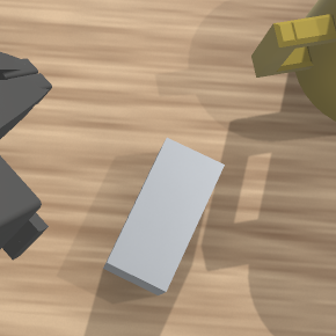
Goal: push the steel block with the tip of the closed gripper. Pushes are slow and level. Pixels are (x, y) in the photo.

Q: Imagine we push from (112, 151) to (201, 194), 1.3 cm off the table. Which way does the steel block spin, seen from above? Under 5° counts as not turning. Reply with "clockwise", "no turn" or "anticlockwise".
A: clockwise
